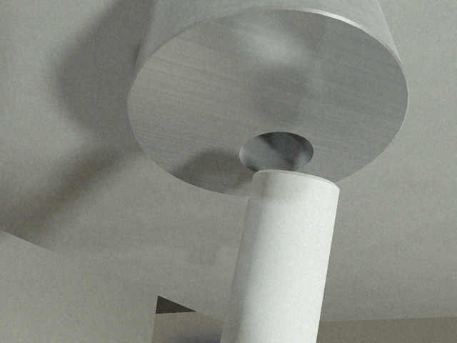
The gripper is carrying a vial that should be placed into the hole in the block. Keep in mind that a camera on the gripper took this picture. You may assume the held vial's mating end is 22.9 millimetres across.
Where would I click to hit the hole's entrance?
(275, 155)
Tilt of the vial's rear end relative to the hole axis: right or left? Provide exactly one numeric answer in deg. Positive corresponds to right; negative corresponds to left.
-14
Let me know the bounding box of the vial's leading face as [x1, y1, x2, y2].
[258, 169, 335, 188]
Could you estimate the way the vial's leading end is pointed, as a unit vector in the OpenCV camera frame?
[0.20, -0.97, 0.16]
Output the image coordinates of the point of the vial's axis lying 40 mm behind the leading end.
(268, 334)
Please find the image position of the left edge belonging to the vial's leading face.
(258, 172)
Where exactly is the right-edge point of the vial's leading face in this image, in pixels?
(335, 186)
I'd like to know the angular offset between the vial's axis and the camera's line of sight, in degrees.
80 degrees
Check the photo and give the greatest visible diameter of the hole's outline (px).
74 px
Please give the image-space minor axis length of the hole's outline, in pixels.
43 px
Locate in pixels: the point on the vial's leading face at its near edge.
(292, 171)
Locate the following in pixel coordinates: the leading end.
(295, 179)
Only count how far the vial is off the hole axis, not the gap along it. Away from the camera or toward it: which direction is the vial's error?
Toward the camera.
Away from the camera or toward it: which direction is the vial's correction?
Away from the camera.
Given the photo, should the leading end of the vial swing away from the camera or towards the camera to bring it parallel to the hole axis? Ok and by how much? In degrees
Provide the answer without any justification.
away, 21 degrees
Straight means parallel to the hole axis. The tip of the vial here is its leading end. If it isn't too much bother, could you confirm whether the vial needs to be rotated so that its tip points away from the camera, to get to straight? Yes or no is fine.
Yes
